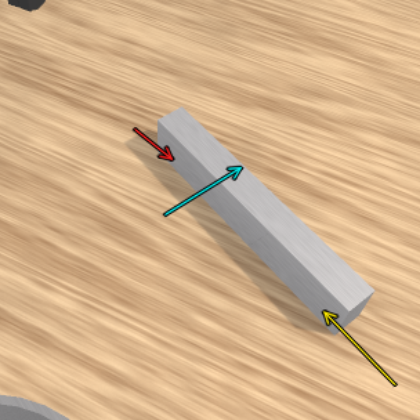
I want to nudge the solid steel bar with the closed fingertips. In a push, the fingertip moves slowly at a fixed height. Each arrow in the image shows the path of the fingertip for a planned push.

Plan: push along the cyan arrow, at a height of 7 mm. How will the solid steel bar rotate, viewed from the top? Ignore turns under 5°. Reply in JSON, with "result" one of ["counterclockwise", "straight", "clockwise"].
{"result": "clockwise"}
